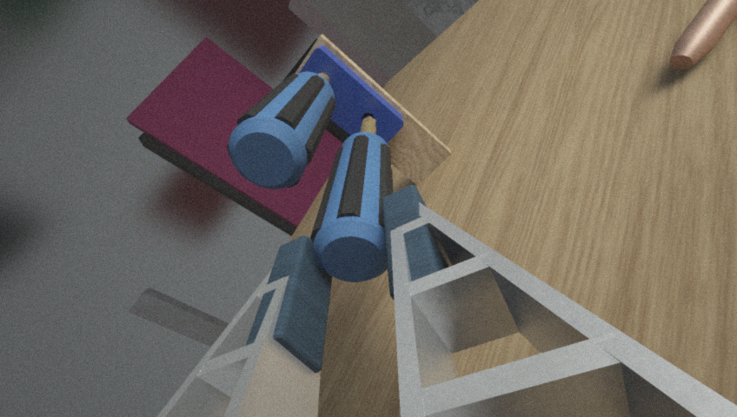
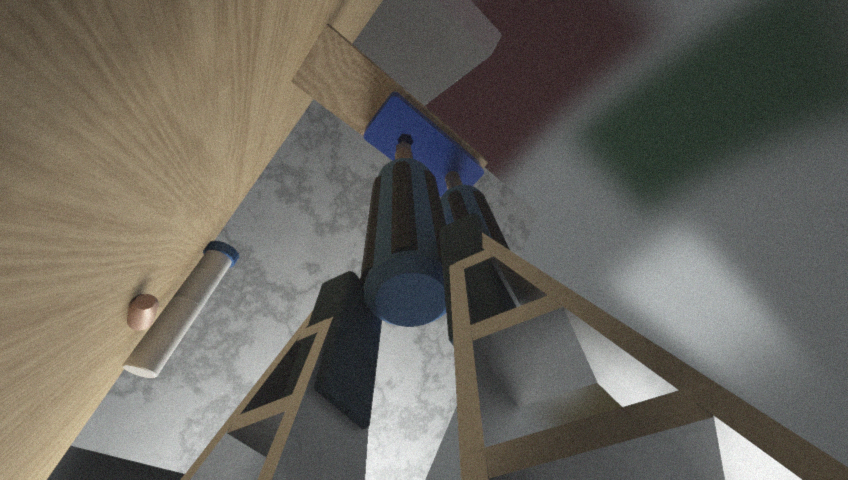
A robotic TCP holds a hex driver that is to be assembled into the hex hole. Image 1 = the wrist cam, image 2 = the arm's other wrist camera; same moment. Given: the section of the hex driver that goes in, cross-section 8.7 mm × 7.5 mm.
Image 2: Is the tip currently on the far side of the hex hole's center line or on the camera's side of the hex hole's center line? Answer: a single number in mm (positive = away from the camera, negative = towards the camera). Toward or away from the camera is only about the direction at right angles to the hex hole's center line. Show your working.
Image 2: tip at (403, 148), hex hole at (405, 141)
Image 1: tip at (369, 122), hex hole at (367, 119)
Let g be the gap along the axis, d the offset away from image 2's camera, and s the offset to the right in image 2
s ≈ -1.3 mm
In image 2 it looks 3.9 mm out along the axis: 0.3 g + 0.95 d + 0.01 s = 3.9
In image 1 it looks 1.9 mm out along the axis: 0.32 g - 0.93 d + 0.16 s = 1.9
Solving: g = 9.7 mm, d = 1.1 mm
Answer: 1.1
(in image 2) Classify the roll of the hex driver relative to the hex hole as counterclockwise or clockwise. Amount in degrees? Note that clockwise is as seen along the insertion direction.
21° clockwise
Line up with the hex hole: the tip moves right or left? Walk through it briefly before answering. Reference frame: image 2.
Tip at (403, 148), hex hole at (405, 141)
Gap along the axis ≈ 9.7 mm
Pushed straight in, it lands at (403, 143)
Its miss has a component of 2.4 px left
Scale that way ≈ 1.85 px/mm
Offset = 2.4 / 1.85 = 1.3 mm
Answer: right
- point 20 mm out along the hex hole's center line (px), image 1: (366, 130)
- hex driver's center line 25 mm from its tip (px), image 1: (367, 138)
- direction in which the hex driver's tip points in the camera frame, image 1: [0.03, -0.56, 0.83]
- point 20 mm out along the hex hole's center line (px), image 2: (406, 153)
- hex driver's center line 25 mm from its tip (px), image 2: (404, 166)
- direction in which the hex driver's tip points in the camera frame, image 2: [-0.08, -0.53, 0.84]
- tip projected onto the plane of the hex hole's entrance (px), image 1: (370, 117)
